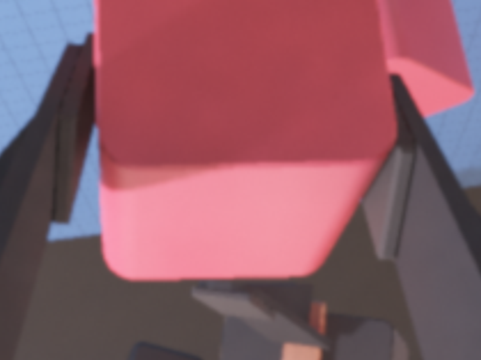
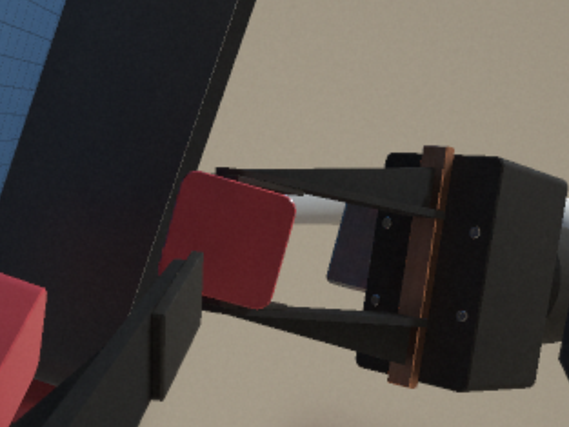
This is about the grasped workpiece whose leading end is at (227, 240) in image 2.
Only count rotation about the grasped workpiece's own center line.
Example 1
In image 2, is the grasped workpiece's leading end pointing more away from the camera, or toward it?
toward

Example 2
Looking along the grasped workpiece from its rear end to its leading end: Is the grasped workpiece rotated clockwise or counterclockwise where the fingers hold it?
counterclockwise
